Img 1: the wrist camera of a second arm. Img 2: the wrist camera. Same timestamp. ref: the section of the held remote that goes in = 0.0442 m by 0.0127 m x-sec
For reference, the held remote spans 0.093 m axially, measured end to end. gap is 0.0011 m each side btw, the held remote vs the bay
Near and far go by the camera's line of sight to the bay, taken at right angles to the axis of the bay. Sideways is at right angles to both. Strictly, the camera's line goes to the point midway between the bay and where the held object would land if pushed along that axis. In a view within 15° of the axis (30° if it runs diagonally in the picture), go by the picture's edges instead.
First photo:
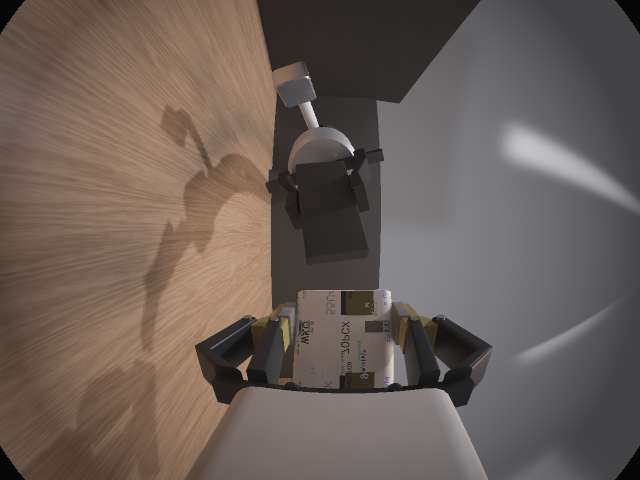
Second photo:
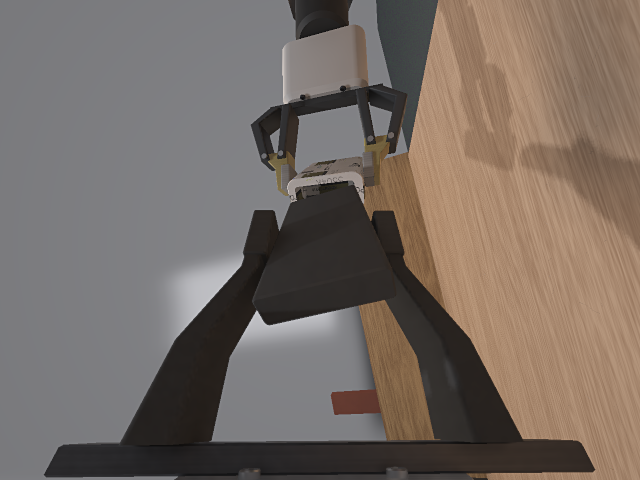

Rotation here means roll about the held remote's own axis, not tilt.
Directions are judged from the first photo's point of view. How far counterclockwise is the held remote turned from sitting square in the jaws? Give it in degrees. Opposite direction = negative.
-17
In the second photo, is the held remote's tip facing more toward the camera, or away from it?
Away
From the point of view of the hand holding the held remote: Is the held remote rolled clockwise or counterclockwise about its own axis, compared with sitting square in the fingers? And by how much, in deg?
Counterclockwise, 17 degrees
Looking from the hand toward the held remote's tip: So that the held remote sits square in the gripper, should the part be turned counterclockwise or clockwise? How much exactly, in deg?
Clockwise, 17 degrees
